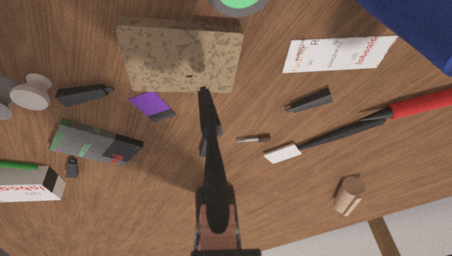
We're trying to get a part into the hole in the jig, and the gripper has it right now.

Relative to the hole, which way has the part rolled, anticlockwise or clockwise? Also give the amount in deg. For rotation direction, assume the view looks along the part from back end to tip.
Can't tell exactly from this view: probably between 14° clockwise and 35° anticlockwise. A closer look or another angle would help.
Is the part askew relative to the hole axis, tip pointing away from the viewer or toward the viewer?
away
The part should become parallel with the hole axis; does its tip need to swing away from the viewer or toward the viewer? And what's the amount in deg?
toward, 6°
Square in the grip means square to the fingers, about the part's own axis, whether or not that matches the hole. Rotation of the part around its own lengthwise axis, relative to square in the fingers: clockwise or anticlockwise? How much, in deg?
Unclear from this view: probably between 12° clockwise and 37° anticlockwise. I'd look again from closer, or from another side.
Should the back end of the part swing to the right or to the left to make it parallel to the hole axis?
left
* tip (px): (202, 87)
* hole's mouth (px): (189, 76)
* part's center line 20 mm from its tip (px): (207, 107)
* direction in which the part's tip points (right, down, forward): [-0.20, -0.74, 0.64]
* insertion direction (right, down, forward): [-0.10, -0.82, 0.57]
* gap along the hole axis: 10.8 mm
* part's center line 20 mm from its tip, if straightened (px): (204, 110)
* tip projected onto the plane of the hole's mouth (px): (202, 76)
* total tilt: 8°
